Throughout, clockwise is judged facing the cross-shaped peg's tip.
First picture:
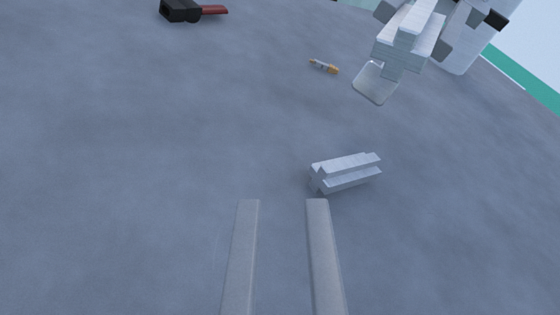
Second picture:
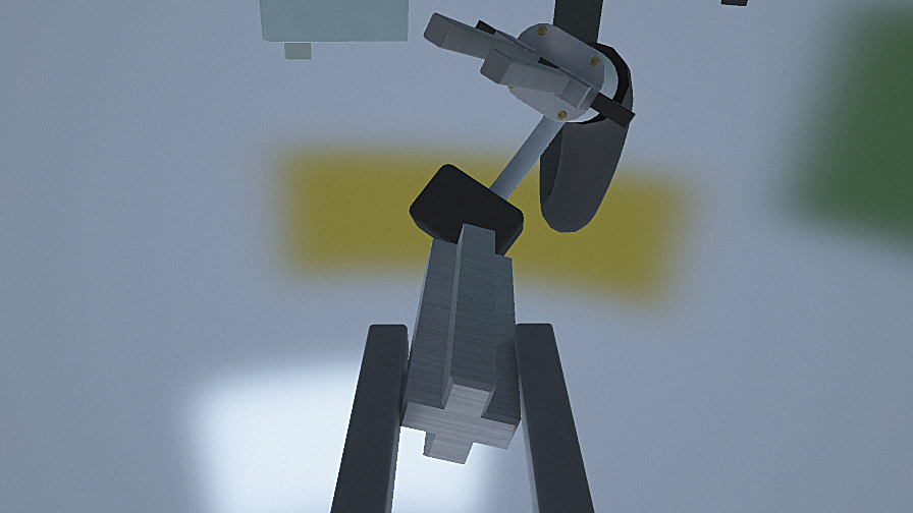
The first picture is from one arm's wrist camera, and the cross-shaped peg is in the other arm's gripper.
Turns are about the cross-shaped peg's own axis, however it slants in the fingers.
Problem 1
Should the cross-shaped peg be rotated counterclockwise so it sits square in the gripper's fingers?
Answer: No
